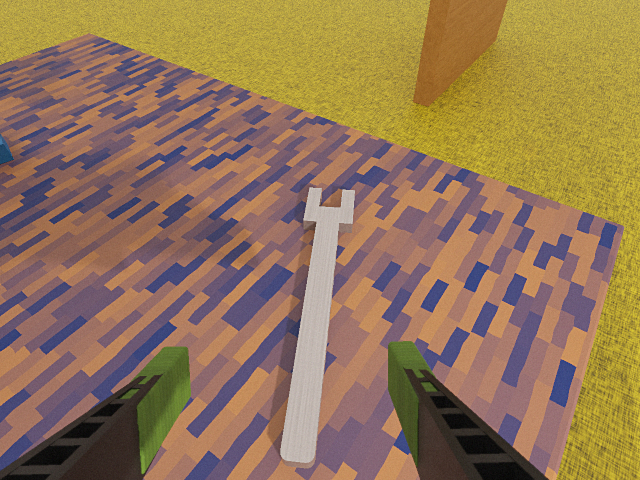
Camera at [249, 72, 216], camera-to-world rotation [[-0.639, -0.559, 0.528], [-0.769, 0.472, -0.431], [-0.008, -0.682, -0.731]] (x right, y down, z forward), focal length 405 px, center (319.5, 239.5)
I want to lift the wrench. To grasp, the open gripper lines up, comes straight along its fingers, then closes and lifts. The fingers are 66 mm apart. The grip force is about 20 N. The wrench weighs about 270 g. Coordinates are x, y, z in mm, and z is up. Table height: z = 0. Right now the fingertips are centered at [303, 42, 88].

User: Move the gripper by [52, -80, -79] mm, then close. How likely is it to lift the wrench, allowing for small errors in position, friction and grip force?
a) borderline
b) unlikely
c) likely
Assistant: c
